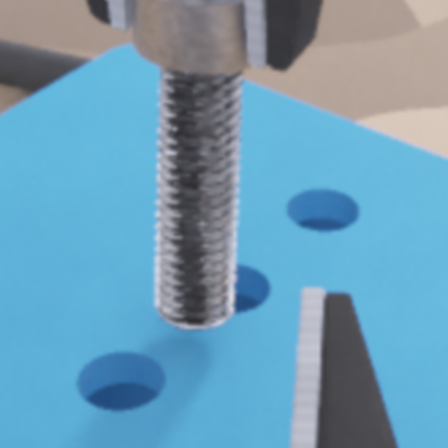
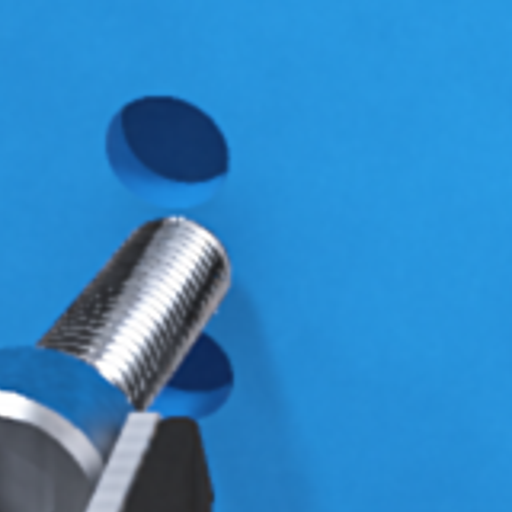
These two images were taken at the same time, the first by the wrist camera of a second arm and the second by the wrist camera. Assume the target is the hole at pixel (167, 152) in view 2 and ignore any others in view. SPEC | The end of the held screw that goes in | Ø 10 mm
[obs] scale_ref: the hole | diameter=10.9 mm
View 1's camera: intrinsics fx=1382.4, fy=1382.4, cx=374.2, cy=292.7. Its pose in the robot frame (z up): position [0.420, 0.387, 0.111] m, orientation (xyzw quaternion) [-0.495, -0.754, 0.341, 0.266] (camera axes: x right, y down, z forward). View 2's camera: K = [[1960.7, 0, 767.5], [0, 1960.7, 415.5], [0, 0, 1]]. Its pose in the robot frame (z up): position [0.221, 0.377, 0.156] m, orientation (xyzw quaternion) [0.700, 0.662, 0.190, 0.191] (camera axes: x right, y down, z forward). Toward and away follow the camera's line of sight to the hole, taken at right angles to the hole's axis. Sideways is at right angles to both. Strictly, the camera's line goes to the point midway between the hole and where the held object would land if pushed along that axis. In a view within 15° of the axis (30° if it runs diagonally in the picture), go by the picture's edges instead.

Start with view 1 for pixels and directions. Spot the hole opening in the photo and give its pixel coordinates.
(230, 288)
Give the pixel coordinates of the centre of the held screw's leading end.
(194, 310)
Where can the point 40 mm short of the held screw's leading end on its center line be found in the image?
(202, 17)
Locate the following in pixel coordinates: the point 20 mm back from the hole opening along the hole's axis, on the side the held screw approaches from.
(230, 164)
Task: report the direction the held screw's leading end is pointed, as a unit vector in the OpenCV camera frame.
[-0.09, 0.84, 0.54]
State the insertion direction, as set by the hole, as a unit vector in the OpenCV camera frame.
[-0.06, 0.78, 0.63]
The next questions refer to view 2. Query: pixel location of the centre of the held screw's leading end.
(178, 266)
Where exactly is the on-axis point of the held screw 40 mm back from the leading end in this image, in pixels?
(24, 464)
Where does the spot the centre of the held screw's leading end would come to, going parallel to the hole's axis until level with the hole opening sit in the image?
(186, 250)
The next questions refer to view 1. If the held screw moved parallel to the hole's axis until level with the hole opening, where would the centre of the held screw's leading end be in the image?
(195, 329)
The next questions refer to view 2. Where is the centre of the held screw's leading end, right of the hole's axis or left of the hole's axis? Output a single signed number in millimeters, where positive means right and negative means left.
6
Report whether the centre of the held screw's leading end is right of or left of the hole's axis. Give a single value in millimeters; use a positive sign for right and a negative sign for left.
6
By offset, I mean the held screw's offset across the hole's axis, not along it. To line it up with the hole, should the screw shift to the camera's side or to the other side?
the camera's side
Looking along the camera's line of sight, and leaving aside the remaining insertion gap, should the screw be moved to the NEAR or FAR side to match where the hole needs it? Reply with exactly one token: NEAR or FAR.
NEAR
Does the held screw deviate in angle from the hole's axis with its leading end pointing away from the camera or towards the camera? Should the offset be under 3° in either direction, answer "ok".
Away
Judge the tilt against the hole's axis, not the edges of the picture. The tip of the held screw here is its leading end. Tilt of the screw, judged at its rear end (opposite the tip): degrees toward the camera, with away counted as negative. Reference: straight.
5°
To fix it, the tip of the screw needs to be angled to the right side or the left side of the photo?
It needs to be angled to the left side.
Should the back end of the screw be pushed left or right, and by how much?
Right, 4°
